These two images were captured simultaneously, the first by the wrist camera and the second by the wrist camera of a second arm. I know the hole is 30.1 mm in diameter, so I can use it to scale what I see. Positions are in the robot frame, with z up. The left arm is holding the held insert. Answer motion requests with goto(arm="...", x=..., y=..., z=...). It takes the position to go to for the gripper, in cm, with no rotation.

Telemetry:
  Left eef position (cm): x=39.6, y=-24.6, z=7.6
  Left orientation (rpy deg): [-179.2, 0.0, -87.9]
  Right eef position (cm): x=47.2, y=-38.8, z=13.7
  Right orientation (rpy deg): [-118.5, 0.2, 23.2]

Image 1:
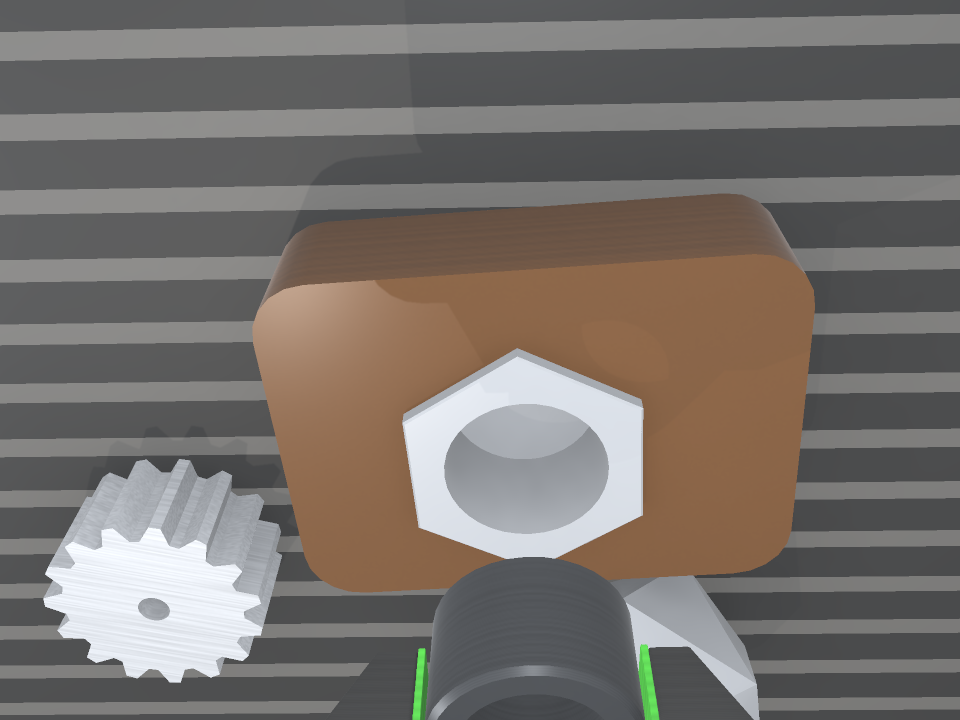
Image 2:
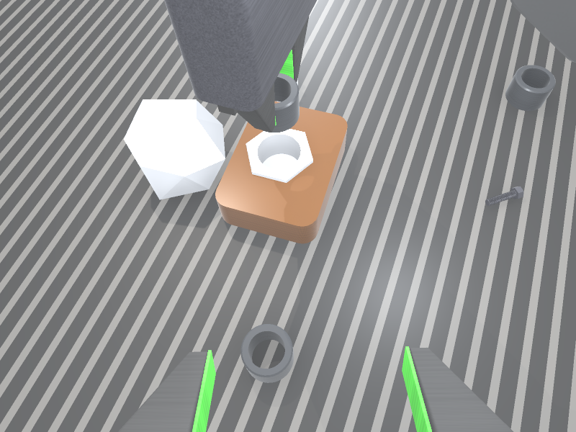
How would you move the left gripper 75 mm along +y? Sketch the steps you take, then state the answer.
Now at x=39.6, y=-24.6, z=7.6
Move by x=0.0, y=7.5, z=0.0
x: 39.6 + 0.0 = 39.6
y: -24.6 + 7.5 = -17.1
z: 7.6 + 0.0 = 7.6
=> goto(arm="left", x=39.6, y=-17.1, z=7.6)
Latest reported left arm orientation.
[-179.2, 0.0, -87.9]
